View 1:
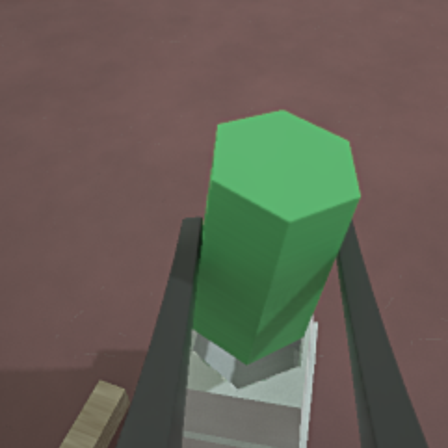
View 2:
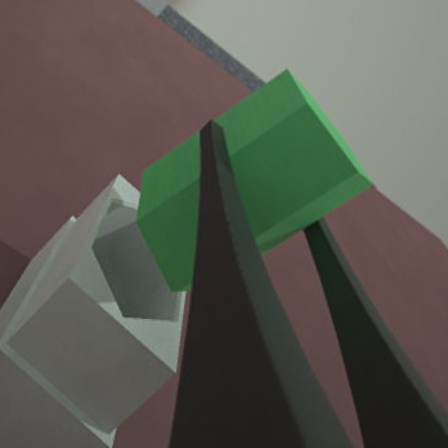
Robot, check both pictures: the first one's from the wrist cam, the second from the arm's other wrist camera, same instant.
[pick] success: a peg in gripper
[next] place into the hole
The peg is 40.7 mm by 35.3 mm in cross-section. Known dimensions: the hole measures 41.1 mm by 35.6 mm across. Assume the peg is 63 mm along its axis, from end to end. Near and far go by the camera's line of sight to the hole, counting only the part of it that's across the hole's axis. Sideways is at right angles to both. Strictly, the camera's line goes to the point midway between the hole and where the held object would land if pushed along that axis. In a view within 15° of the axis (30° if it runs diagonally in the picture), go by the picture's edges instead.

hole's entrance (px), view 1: (250, 328)
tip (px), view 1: (248, 302)
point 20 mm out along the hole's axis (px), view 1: (248, 292)
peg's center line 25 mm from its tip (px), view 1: (260, 254)
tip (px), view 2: (173, 227)
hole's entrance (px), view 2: (142, 254)
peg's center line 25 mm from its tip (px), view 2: (232, 187)
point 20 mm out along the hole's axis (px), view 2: (178, 217)
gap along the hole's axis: 18 mm
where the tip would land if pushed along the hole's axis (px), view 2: (141, 260)
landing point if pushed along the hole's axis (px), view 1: (250, 333)
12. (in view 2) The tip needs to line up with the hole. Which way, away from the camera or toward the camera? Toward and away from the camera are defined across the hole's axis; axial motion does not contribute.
away
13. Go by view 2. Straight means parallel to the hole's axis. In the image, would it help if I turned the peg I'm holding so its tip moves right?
Yes
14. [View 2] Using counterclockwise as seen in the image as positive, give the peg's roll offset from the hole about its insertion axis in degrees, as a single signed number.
10
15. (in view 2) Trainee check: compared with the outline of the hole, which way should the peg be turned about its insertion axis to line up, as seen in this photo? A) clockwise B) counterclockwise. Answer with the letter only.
A
